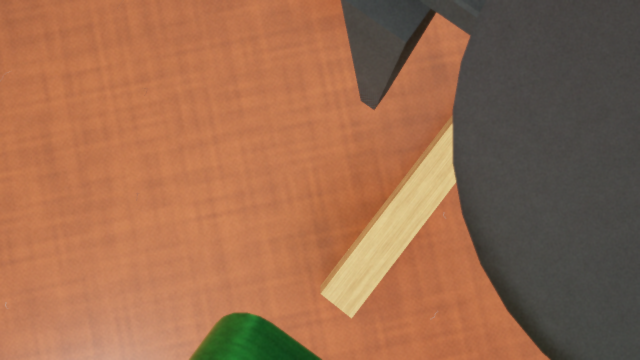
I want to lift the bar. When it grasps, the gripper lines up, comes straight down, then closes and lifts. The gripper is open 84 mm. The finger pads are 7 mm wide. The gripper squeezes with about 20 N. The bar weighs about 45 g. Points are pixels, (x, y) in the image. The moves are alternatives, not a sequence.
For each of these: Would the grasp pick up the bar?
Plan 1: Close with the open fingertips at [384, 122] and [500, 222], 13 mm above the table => Yes
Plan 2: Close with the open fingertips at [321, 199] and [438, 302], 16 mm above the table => Yes
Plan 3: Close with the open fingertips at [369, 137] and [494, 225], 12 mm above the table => Yes
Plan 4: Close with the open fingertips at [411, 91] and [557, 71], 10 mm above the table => No
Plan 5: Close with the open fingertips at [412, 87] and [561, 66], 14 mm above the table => No
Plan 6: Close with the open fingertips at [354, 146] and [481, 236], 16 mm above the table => Yes
